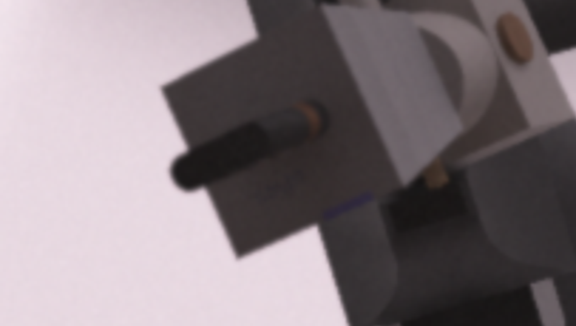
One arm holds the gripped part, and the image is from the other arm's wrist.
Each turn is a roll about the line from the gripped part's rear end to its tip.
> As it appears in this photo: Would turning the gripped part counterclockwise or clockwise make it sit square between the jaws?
Clockwise
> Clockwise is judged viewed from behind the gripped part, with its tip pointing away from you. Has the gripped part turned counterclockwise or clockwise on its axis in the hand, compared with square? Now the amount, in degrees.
8 deg clockwise
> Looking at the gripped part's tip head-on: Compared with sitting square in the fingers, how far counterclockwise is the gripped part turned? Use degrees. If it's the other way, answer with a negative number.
+8
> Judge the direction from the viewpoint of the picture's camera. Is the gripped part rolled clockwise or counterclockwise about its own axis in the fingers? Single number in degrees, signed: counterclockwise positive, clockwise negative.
+8
